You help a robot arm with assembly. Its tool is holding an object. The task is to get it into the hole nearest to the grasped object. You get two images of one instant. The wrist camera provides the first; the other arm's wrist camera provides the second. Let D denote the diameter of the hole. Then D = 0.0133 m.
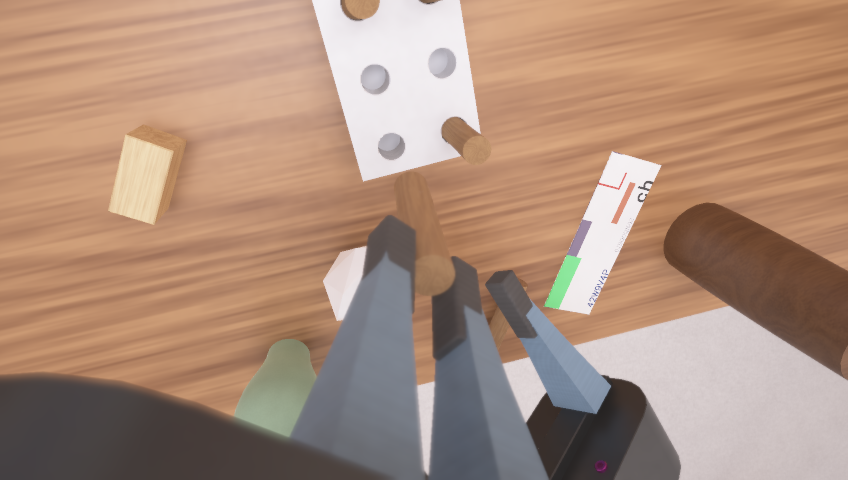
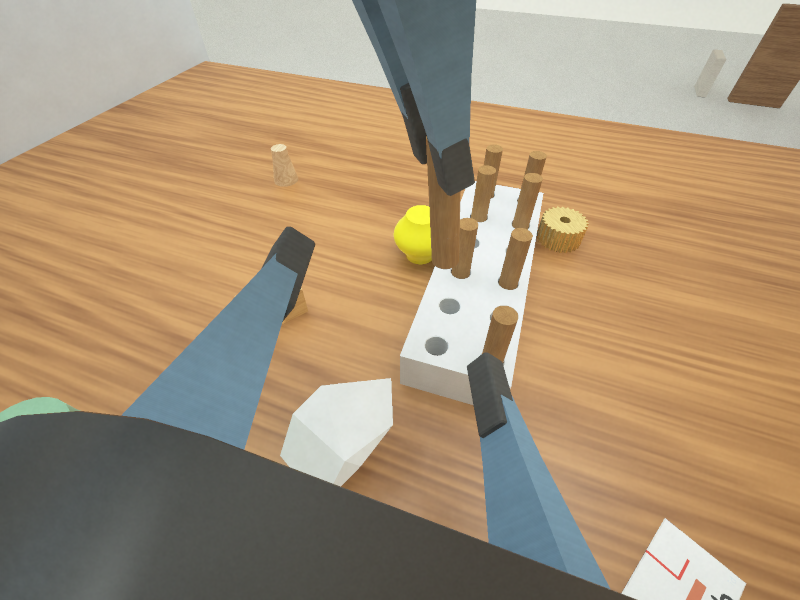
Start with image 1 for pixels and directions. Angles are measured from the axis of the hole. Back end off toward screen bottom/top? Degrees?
Toward screen bottom, 4°
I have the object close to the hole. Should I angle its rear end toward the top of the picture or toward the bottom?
Top
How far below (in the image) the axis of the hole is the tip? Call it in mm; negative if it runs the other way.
-0.9
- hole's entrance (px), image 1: [391, 146]
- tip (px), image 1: [410, 187]
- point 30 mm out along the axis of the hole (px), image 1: [399, 163]
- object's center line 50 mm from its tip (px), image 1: [427, 258]
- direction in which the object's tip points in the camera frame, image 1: [-0.11, -0.48, 0.87]
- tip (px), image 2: [445, 259]
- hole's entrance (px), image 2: [436, 345]
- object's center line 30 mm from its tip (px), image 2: [444, 205]
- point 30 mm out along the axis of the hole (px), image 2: [440, 312]
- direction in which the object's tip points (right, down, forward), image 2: [0.10, 0.64, 0.76]
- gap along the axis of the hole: 66.0 mm
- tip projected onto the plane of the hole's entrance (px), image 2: [436, 344]
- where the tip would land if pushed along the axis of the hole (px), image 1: [390, 145]
